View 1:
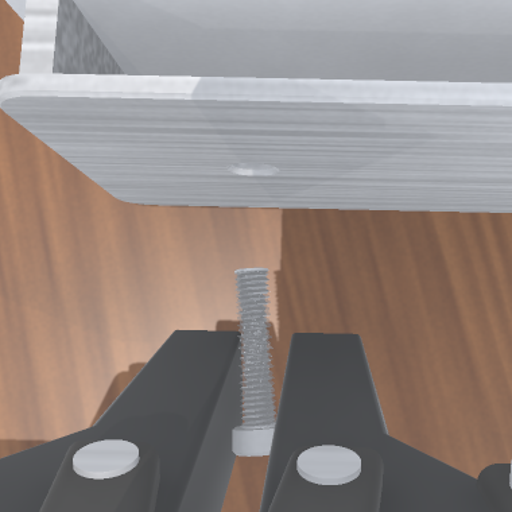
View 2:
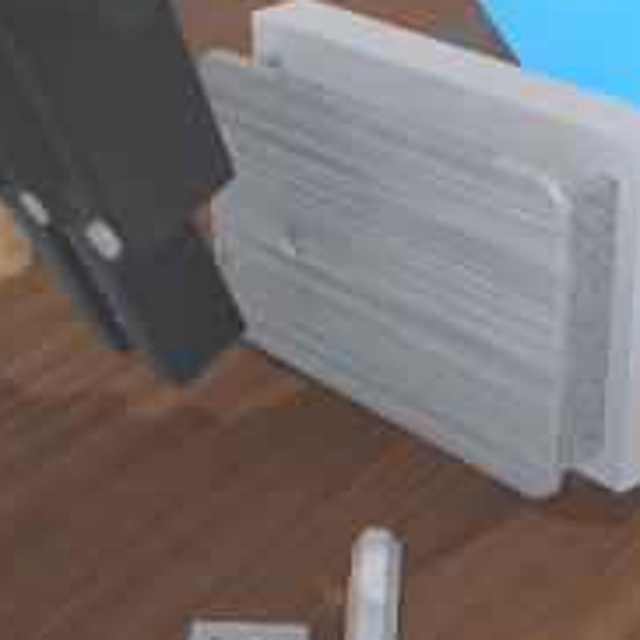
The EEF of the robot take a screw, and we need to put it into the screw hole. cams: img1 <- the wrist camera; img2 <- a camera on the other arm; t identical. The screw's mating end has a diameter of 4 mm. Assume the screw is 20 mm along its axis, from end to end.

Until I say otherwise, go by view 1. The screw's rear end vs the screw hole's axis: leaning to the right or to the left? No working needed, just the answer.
right

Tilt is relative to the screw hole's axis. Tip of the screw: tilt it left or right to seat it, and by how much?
Right by 5°

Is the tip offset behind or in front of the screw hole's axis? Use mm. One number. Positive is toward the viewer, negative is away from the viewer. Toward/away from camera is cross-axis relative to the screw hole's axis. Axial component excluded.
0.5

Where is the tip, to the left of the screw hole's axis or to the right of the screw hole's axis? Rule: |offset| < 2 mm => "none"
none

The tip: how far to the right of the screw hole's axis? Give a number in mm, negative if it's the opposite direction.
0.3

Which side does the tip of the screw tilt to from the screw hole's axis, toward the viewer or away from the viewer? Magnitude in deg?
toward, 1°
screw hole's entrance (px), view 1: (253, 169)
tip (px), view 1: (251, 269)
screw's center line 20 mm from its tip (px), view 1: (260, 451)
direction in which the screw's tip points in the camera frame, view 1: [-0.07, -0.99, 0.15]
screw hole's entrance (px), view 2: (293, 239)
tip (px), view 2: (232, 261)
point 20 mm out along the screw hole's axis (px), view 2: (185, 281)
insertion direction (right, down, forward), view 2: [0.77, -0.41, 0.49]
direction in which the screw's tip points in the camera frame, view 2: [0.71, -0.47, 0.53]
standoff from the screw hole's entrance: 11.7 mm
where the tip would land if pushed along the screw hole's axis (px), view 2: (294, 237)
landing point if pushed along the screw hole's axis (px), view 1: (255, 168)

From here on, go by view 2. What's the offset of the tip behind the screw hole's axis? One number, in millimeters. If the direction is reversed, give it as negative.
-0.5

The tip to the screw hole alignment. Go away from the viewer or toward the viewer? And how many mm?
away, 0.5 mm
